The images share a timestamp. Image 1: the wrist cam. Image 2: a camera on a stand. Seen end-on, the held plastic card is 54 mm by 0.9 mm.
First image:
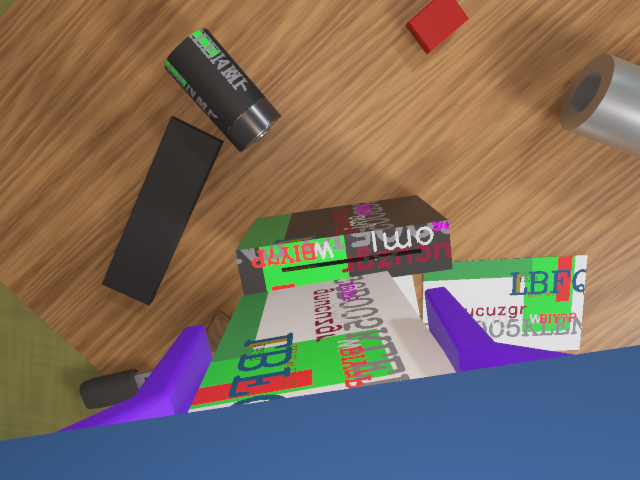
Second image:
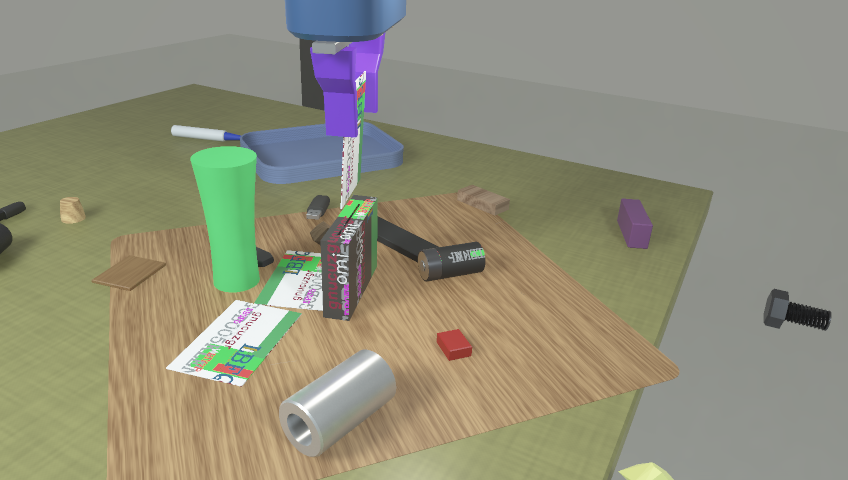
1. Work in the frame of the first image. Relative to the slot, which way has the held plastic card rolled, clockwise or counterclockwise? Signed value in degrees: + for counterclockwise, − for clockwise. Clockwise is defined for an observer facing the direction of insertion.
1
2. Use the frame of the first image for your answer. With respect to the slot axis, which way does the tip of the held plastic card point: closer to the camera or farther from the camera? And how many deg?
farther, 4°
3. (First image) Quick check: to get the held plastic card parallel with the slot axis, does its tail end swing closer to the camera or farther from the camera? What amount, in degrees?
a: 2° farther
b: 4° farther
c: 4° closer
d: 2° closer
b
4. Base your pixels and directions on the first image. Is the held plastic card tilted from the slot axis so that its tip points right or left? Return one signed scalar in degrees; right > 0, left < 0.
-2
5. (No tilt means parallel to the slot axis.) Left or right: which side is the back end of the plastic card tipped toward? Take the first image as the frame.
Right
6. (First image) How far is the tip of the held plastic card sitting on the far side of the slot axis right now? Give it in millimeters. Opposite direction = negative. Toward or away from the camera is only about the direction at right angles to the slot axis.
4
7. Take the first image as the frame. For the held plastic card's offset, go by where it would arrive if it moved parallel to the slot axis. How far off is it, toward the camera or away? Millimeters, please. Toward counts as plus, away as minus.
-4 mm
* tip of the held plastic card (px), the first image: (314, 284)
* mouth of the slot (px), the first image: (351, 260)
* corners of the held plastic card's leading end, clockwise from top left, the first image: (245, 295), (383, 271), (383, 273), (245, 297)
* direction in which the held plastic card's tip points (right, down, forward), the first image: [-0.03, -0.17, 0.98]
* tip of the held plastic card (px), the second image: (350, 193)
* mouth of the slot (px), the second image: (349, 218)
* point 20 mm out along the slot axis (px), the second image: (349, 193)
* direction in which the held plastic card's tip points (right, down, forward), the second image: [-0.10, 0.86, 0.50]
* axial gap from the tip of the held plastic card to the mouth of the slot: 14 mm
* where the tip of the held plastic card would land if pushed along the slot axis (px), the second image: (351, 210)
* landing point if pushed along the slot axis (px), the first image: (314, 272)
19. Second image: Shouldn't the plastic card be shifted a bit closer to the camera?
Yes
